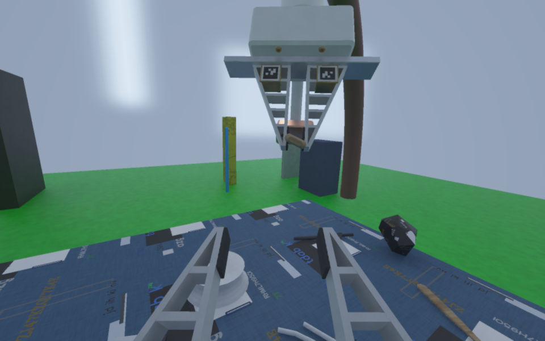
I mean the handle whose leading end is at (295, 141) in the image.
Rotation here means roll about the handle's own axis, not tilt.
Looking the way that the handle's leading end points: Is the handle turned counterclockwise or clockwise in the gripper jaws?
Counterclockwise
